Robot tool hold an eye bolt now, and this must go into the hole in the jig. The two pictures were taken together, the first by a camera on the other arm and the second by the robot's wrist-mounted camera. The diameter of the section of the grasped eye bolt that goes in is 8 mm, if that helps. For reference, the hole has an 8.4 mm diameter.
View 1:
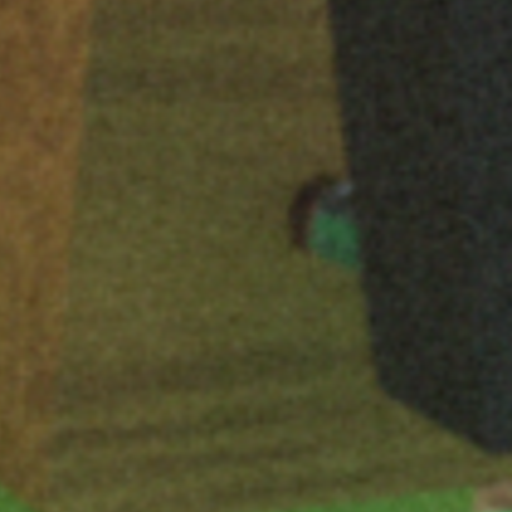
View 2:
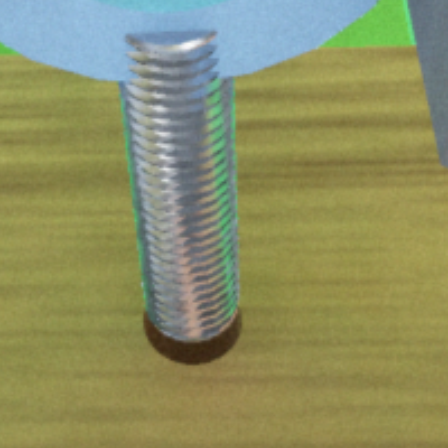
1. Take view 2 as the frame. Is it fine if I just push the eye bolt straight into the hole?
Yes. It's lined up and straight, so guide it straight in.
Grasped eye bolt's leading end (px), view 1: (338, 222)
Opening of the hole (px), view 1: (321, 214)
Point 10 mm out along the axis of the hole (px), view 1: (384, 239)
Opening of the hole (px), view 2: (192, 319)
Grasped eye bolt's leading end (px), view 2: (192, 301)
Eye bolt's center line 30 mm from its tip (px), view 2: (174, 54)
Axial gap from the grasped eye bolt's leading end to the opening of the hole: 3 mm
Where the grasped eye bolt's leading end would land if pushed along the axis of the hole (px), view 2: (192, 319)
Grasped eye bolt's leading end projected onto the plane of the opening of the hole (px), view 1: (321, 215)
